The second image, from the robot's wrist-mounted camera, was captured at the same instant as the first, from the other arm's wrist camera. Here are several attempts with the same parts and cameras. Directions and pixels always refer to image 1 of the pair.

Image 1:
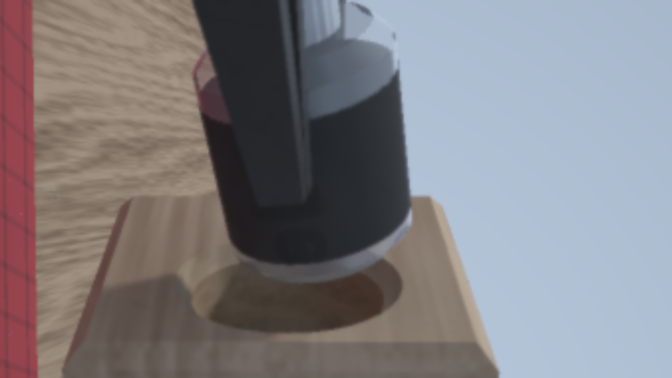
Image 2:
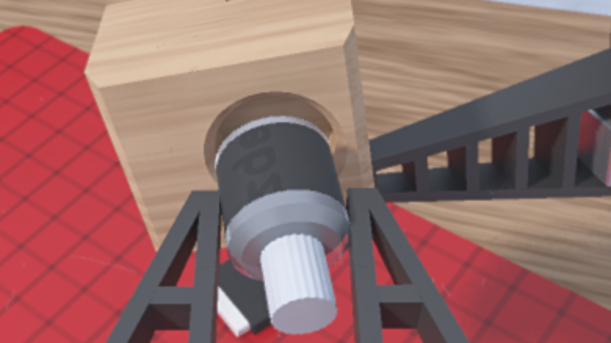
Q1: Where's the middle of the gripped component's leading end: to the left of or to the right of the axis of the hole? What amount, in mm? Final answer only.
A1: 3.9 mm right
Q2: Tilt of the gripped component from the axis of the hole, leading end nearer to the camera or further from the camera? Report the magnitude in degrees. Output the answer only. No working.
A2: 7.1 deg further
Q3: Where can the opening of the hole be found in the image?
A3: [287, 280]

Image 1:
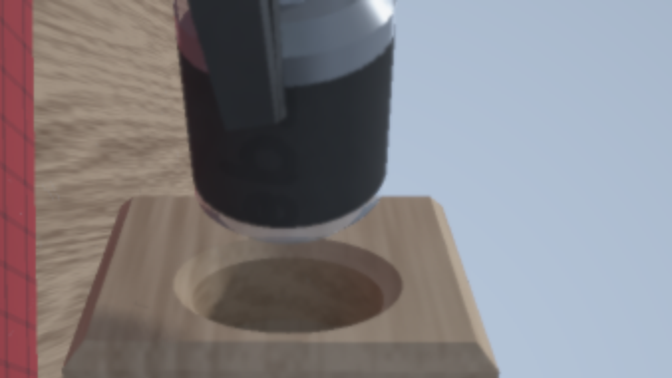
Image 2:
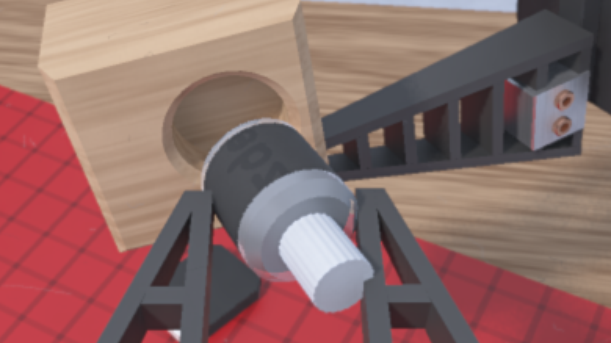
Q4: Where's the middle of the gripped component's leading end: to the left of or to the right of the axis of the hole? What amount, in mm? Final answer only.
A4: 0.1 mm right
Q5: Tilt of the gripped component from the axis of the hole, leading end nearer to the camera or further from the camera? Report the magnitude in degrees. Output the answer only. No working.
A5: 16.1 deg further
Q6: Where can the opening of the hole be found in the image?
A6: [287, 280]

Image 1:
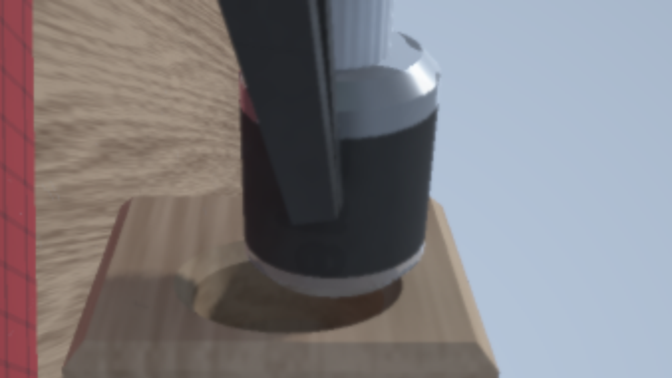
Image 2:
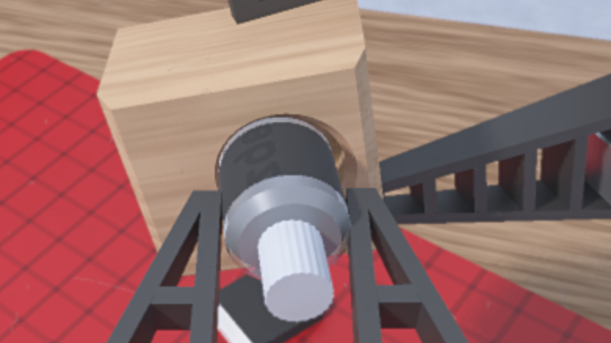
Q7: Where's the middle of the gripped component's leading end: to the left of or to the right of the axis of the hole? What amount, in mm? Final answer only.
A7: 5.2 mm right
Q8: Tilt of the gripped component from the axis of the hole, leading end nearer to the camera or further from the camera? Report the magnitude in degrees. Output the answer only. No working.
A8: 6.0 deg further
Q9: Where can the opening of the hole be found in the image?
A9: [287, 280]
